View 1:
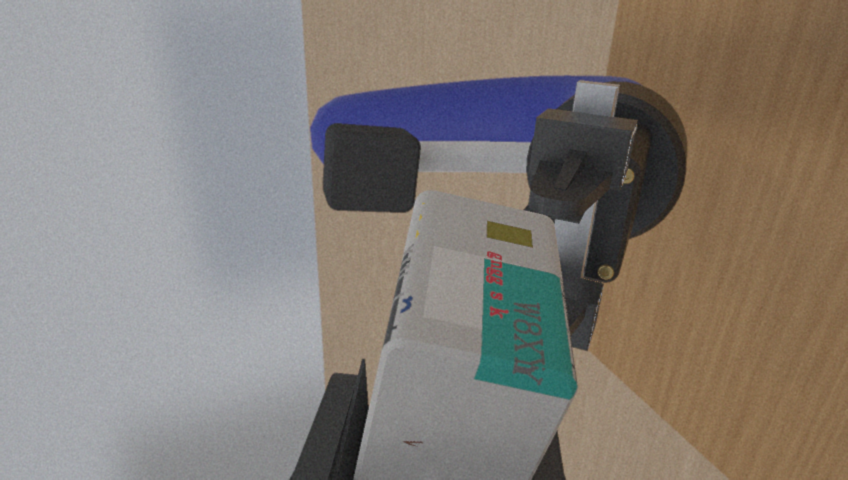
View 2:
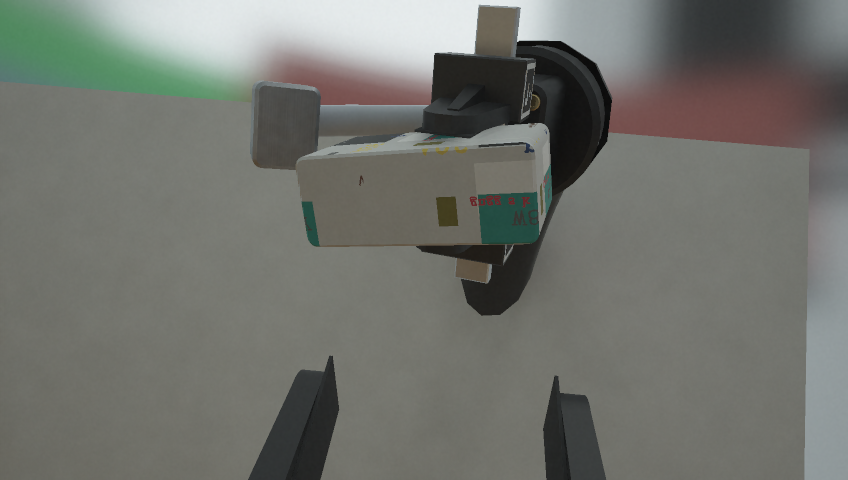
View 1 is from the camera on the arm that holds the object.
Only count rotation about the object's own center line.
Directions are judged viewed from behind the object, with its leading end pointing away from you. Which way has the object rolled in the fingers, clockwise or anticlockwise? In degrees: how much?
Clockwise, 10°

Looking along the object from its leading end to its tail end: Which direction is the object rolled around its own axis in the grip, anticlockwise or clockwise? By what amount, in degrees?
Anticlockwise, 10°

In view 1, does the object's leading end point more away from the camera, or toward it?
Away

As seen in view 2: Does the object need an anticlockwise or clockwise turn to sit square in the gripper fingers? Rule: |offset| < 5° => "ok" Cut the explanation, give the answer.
Clockwise
